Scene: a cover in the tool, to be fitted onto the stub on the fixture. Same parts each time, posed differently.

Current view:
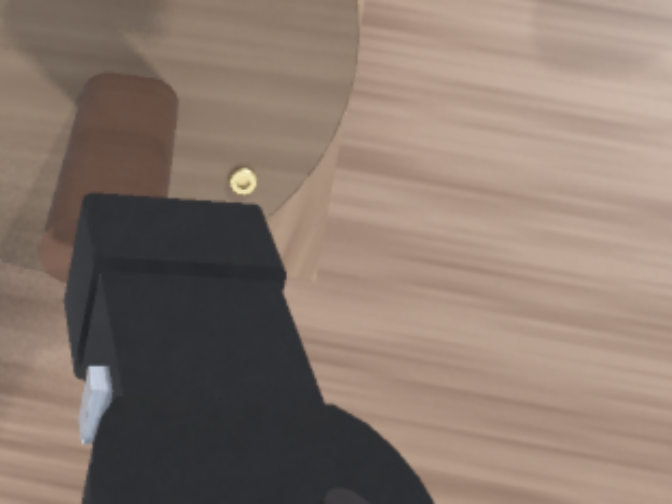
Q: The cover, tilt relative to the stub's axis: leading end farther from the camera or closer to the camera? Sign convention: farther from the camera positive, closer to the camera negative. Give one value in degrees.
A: -1
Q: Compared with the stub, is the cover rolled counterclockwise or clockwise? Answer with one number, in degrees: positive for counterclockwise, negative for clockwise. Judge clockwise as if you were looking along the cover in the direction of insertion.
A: -3

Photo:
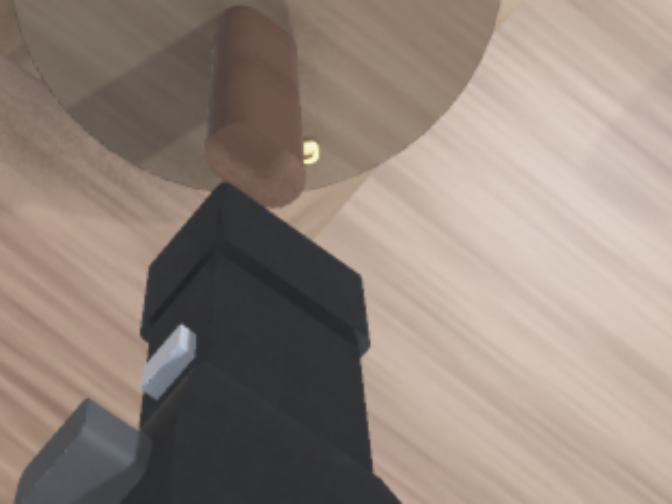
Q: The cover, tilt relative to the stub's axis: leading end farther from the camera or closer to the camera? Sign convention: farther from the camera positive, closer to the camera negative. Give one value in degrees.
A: 0
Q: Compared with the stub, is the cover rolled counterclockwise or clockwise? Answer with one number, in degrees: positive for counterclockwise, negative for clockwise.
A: 0

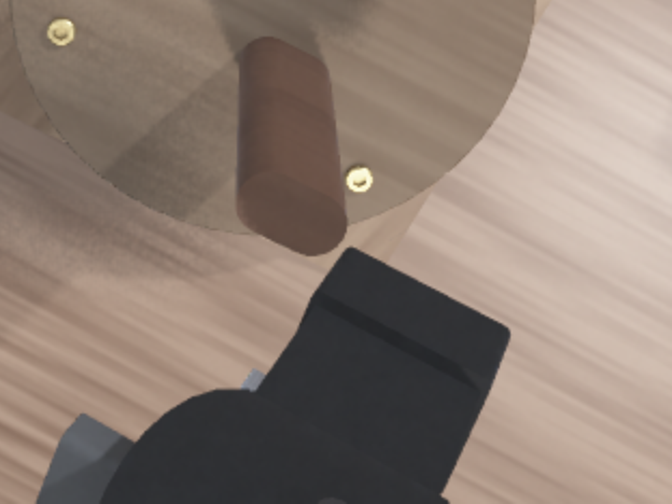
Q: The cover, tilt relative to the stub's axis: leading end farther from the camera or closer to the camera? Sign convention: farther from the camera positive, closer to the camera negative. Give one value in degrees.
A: 10
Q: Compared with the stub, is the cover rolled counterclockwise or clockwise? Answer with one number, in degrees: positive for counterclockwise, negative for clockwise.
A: 8

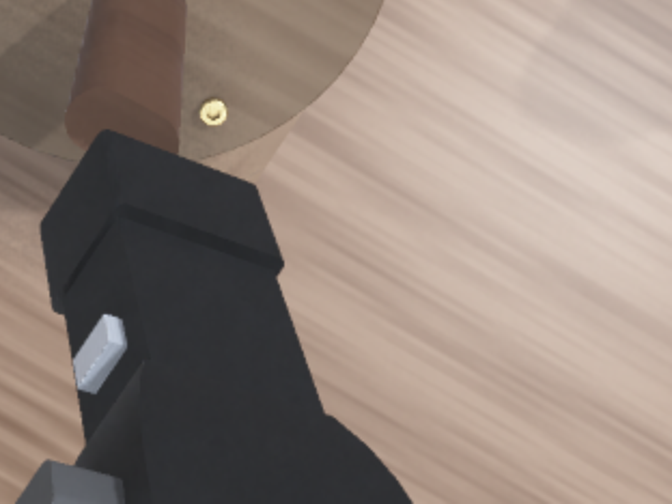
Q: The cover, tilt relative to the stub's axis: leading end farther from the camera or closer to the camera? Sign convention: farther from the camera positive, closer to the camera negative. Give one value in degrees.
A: -8
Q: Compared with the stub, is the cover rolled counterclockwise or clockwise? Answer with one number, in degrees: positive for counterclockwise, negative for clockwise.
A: 0

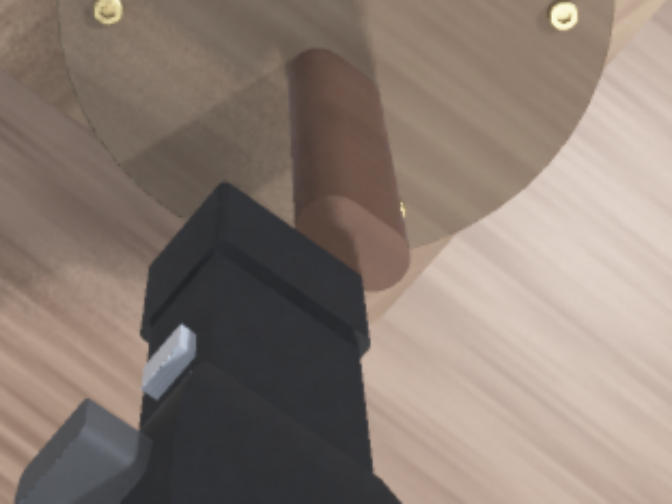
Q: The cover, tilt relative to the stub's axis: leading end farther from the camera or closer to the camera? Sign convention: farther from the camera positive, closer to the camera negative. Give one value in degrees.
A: 0
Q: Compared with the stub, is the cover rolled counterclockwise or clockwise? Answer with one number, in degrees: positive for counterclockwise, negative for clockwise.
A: 0

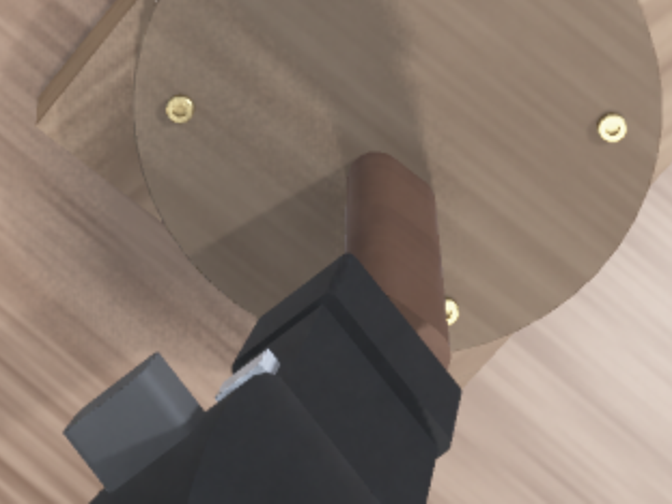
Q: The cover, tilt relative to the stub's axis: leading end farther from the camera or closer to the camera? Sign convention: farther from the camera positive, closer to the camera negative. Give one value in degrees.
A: 7
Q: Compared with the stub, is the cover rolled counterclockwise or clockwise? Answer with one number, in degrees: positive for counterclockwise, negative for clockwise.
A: -11

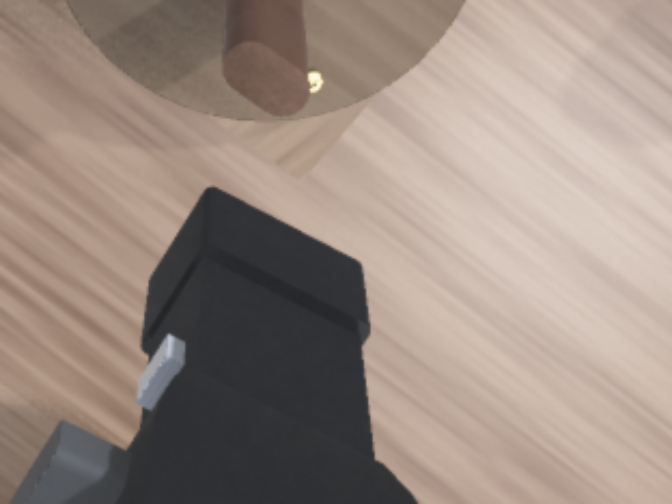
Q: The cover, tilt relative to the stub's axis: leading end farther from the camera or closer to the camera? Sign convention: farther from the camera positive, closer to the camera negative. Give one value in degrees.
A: 0
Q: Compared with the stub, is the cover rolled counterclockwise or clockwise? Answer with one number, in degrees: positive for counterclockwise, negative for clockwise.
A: 8

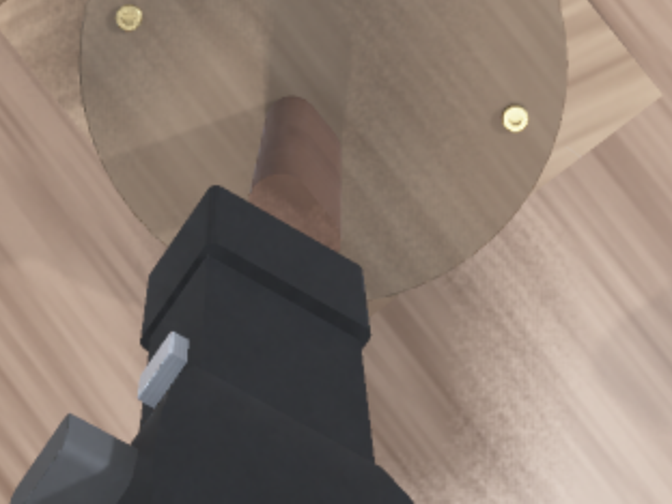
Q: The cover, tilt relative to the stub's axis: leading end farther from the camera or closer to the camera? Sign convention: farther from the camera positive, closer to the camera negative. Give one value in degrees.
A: -10
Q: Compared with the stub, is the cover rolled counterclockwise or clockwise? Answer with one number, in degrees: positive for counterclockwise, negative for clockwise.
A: 19
